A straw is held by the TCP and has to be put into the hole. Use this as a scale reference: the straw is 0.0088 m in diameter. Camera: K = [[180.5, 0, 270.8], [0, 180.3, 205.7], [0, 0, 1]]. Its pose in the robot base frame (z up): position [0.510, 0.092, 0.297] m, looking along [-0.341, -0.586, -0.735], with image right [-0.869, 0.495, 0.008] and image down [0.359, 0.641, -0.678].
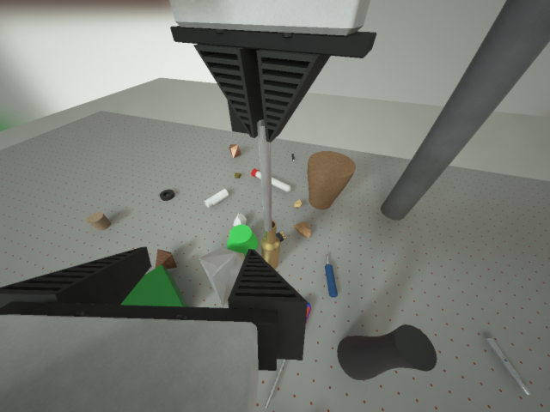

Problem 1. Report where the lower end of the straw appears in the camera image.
[268, 228]
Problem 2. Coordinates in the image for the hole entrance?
[270, 224]
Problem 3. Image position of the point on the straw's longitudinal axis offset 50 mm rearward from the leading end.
[267, 202]
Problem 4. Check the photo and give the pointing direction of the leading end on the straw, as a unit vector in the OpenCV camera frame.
[0.01, 0.61, 0.79]
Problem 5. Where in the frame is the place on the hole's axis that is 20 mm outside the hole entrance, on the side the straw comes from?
[270, 213]
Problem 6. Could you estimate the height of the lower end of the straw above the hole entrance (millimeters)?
0.6 mm
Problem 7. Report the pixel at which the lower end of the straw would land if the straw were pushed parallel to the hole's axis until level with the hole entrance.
[268, 228]
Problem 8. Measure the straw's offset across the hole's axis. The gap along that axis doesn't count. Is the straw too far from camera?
No
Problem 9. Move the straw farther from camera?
Yes
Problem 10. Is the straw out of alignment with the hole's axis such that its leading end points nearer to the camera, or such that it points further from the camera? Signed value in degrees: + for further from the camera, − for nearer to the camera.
5
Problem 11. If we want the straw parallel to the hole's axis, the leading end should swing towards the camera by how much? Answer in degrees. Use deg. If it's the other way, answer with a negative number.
5
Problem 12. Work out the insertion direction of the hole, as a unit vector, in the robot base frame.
[0.00, 0.00, -1.00]
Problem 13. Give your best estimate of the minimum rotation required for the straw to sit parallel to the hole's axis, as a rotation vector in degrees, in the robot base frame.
[4, -3, 0]
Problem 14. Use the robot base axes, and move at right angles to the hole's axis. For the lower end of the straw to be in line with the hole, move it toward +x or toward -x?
-x
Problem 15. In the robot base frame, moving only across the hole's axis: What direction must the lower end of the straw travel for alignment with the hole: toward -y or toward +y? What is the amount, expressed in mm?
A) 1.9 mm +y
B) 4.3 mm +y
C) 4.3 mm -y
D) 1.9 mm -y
C
